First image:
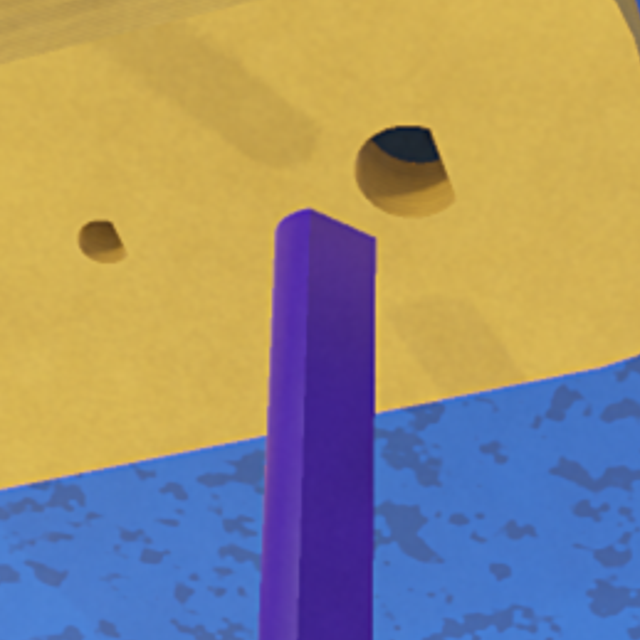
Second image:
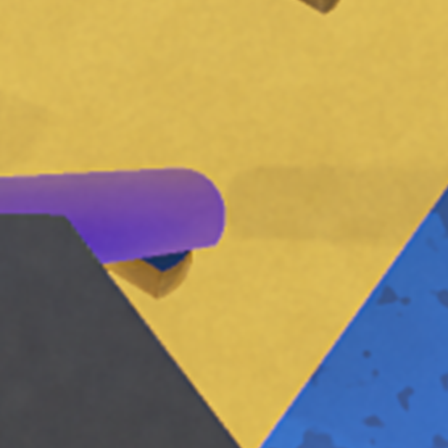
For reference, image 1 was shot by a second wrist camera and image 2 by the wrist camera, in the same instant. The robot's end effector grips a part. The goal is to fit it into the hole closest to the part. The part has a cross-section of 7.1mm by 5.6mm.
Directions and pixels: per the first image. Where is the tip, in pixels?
(325, 235)
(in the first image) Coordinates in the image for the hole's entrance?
(410, 172)
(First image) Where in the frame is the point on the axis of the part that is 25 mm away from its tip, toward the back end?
(317, 563)
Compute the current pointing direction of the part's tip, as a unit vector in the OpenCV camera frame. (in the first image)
[-0.02, -0.83, 0.56]
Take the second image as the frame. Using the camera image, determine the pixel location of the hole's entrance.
(139, 252)
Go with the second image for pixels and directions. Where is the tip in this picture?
(178, 215)
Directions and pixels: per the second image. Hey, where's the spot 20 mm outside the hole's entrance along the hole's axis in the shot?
(120, 335)
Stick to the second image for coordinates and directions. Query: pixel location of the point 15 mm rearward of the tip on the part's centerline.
(107, 223)
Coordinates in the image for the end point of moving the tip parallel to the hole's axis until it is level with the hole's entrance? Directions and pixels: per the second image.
(182, 194)
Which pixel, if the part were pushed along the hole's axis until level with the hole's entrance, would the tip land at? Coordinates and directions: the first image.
(334, 186)
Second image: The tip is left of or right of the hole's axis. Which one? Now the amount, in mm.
right, 2.3 mm
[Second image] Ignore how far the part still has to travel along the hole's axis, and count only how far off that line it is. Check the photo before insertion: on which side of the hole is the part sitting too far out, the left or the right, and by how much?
The right, 2.3 mm
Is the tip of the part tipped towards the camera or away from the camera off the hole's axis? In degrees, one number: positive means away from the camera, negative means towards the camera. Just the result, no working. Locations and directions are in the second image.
10
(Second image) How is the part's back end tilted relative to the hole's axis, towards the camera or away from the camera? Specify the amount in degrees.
towards, 10°
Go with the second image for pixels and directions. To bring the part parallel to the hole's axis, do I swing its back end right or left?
right
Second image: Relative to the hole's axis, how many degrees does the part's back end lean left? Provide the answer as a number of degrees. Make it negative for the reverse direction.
18
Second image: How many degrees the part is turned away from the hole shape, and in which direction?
32° counterclockwise
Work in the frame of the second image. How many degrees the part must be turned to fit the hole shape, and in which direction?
32° clockwise
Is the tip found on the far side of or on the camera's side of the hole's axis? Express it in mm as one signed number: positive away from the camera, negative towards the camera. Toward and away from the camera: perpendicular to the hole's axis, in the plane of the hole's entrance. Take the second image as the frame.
-5.2
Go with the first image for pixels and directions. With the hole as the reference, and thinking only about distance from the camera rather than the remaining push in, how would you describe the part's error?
Further from the camera than the target
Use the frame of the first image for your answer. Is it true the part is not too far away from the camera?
No
